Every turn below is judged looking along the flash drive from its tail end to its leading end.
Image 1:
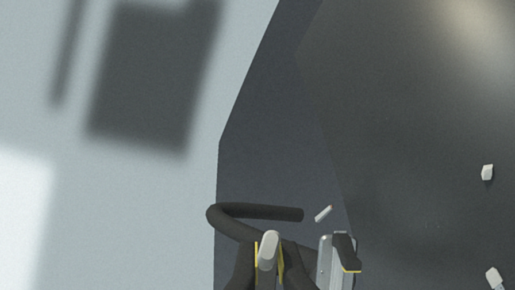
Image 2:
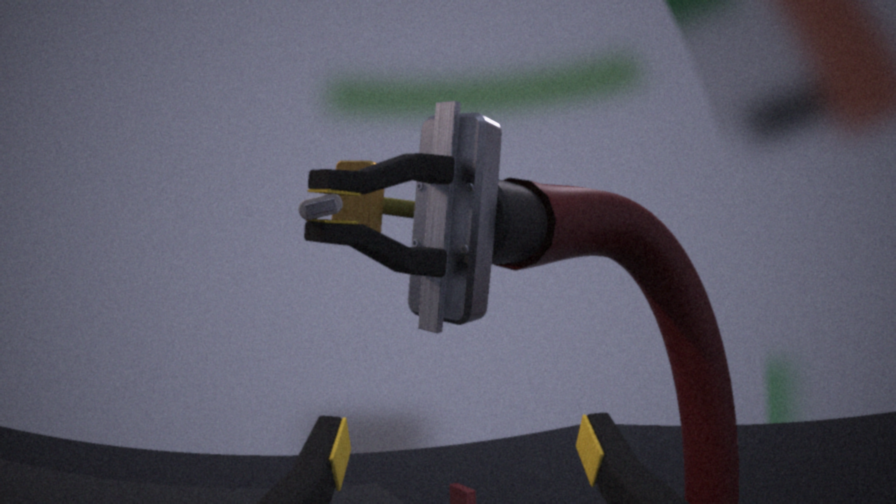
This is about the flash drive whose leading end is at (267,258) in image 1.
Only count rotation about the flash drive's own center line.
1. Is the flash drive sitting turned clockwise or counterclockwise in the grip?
clockwise
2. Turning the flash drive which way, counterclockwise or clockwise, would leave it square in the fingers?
counterclockwise
